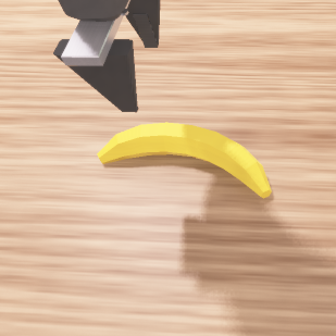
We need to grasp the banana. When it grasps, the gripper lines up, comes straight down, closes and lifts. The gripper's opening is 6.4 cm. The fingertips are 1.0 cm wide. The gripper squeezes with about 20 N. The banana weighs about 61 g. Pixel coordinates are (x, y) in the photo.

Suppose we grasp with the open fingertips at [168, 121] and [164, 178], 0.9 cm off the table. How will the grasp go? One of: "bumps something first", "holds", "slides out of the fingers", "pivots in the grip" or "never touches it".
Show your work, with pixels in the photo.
Way in: clear.
The fingers overlap it by 1.6 cm from their tips.
Width at the pads: 2.8 cm
Once gripped, the pads press on it about 5° from head-on.
Weight: about 61 g
Center of mass: [189, 148], 2.2 cm horizontally from the middle of where it's gripped
The pads can hold that.
Answer: holds
